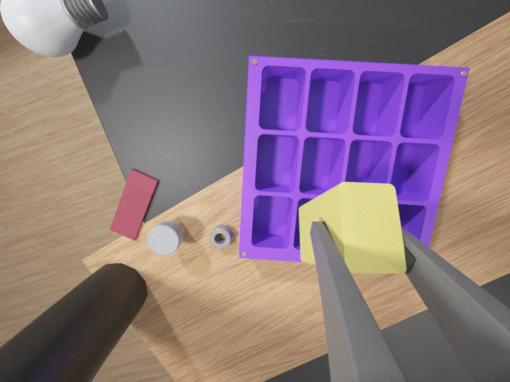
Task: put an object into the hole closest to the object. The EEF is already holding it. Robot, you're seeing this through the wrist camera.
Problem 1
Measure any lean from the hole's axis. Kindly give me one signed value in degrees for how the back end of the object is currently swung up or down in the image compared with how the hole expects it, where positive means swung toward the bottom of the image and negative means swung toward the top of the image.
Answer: -25°

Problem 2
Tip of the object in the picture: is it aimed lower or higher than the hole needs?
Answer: lower

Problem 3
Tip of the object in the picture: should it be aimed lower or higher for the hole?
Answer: higher

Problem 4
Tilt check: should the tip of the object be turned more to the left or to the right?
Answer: right

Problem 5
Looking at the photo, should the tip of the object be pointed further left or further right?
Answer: It should be pointed further right.

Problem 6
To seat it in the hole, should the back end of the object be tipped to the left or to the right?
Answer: left

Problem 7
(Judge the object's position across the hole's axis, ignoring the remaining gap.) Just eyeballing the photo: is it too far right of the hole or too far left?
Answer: It's too far left.

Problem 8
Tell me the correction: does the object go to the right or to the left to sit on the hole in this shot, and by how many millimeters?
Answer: To the right, 2.4 millimeters
